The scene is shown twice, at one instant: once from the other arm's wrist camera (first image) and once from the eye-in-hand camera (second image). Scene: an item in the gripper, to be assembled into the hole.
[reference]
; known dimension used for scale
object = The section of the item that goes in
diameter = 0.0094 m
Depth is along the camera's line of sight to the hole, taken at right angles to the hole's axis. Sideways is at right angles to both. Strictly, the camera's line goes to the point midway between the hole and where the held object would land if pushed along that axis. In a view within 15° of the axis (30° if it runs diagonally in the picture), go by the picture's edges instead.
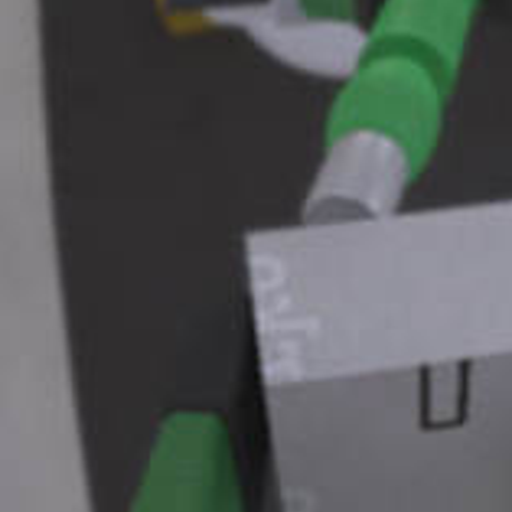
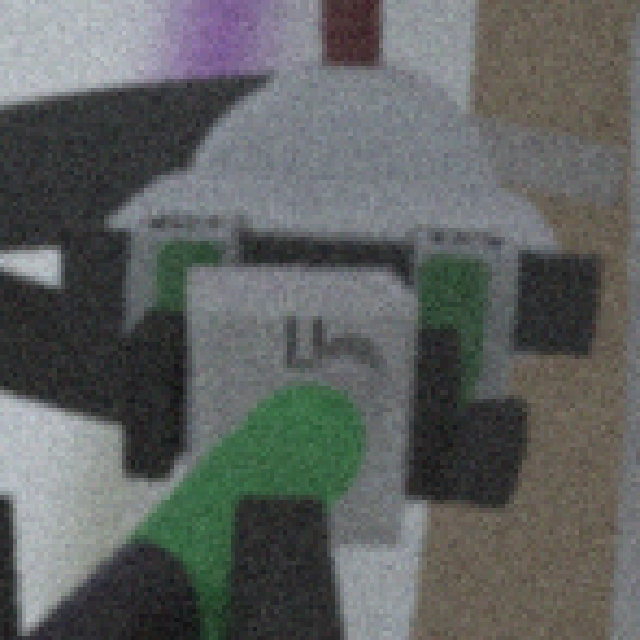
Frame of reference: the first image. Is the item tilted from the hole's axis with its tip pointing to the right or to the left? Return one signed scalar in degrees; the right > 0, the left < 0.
-21.6

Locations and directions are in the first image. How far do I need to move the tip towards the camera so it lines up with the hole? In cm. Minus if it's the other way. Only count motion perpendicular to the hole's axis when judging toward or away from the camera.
0.05

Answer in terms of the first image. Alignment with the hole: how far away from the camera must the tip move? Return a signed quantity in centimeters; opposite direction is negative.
-0.05
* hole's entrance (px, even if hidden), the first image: (342, 283)
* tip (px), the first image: (343, 230)
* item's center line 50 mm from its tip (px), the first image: (424, 21)
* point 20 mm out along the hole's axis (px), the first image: (317, 171)
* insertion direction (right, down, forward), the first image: [0.20, 0.59, -0.78]
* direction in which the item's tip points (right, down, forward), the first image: [-0.18, 0.60, -0.78]
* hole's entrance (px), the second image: (346, 371)
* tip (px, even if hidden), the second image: (346, 395)
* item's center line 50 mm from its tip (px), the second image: (211, 553)
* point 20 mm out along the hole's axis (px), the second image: (374, 423)
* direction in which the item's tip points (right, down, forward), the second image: [0.38, -0.24, 0.89]
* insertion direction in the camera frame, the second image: [0.01, -0.27, 0.96]
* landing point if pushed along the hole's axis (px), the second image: (335, 373)
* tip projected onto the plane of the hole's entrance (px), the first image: (356, 283)

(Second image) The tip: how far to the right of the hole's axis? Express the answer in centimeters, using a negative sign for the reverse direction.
-0.13

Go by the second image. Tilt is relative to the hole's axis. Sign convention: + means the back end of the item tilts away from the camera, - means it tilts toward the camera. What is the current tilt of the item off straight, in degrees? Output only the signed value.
-11.4

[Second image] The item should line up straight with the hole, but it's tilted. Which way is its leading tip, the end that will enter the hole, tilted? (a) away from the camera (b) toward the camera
a
